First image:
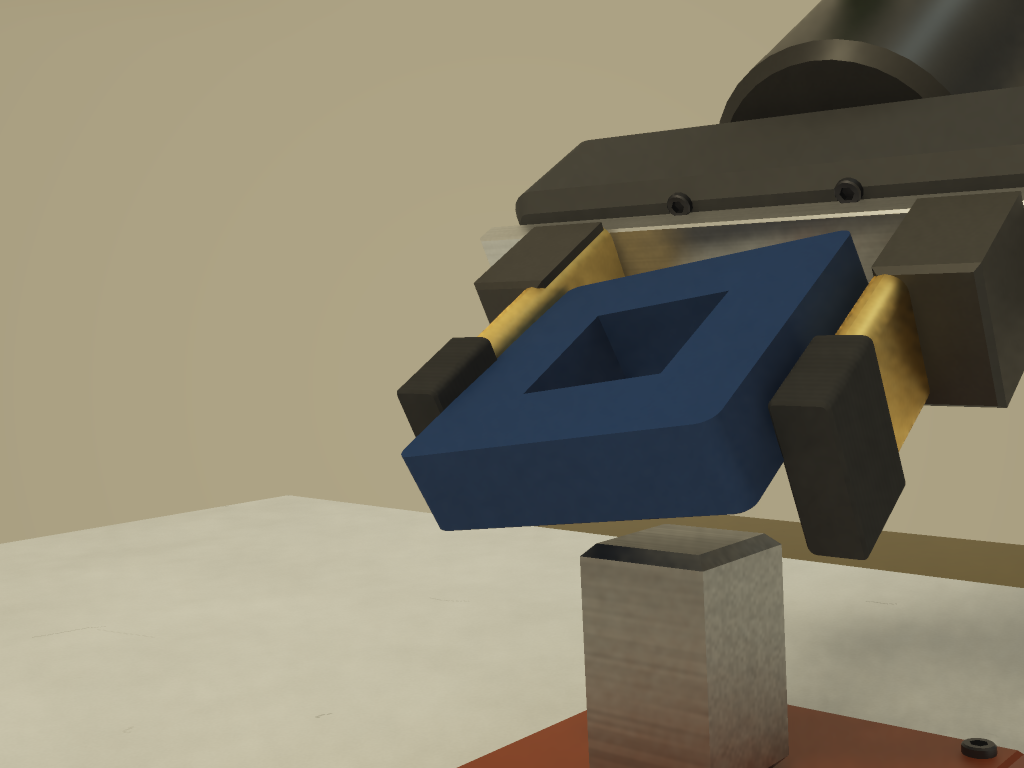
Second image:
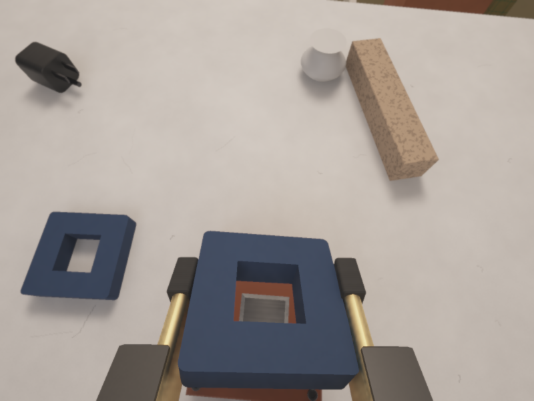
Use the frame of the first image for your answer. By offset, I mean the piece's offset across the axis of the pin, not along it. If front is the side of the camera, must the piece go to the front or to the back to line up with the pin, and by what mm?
To the back, 3.6 mm.
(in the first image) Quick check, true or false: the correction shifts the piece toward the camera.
False
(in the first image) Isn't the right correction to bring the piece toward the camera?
No
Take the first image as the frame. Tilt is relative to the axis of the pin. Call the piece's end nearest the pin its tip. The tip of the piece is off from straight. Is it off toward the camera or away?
away
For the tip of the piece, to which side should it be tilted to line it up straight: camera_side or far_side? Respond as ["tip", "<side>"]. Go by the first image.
["tip", "camera_side"]
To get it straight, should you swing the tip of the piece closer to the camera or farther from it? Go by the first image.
closer
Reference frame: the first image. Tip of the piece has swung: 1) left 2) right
2
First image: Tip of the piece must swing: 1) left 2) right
1
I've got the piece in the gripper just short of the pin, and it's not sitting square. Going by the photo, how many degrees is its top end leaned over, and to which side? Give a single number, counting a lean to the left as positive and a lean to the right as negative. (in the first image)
19°
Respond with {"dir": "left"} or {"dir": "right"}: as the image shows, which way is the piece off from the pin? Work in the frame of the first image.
{"dir": "left"}
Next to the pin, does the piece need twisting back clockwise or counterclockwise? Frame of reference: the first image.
clockwise
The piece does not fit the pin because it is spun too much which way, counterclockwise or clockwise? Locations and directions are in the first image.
counterclockwise
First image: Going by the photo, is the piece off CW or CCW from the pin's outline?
It's off 4° CCW.
